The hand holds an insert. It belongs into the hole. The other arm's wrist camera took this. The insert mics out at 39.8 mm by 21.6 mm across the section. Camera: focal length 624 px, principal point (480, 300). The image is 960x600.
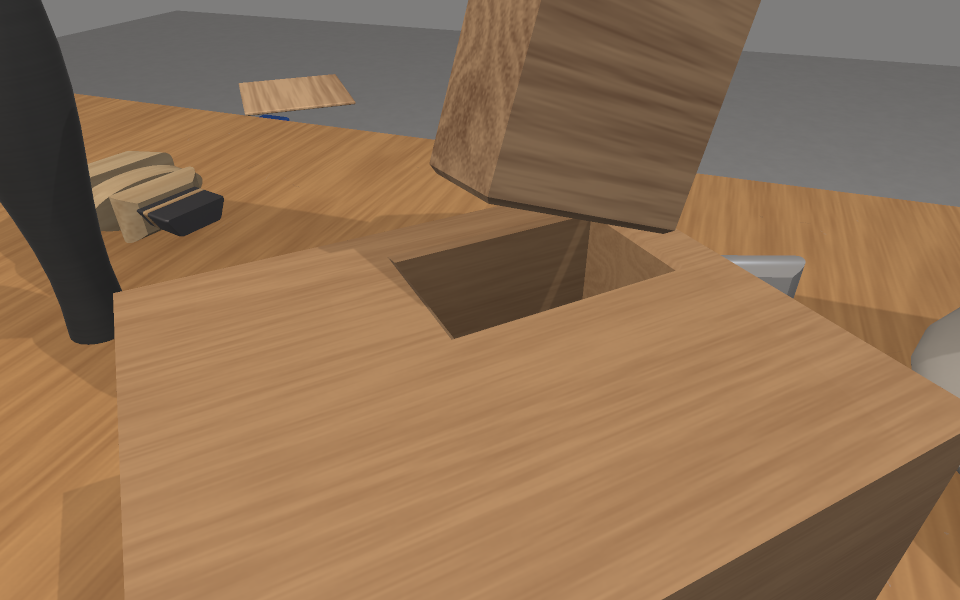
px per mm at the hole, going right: 5.4
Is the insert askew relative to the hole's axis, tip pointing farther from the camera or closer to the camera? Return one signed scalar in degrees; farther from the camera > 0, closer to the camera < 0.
-17
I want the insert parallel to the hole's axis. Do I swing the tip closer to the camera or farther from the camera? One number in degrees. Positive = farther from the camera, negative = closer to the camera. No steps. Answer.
17
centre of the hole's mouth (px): (534, 262)
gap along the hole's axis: 11 mm
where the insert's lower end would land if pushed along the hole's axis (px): (548, 257)
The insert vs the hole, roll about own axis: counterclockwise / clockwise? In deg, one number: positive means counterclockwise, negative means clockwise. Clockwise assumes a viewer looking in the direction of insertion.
-1
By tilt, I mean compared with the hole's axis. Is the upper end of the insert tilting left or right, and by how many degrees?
Right, 13 degrees
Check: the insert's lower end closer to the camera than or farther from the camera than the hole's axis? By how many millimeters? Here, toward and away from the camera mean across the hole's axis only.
2 mm farther
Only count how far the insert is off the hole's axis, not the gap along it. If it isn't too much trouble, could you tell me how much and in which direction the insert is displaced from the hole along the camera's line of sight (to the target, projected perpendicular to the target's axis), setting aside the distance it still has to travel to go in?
2 mm away from the camera
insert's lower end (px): (552, 204)
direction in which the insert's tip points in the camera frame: [-0.26, 0.92, 0.31]
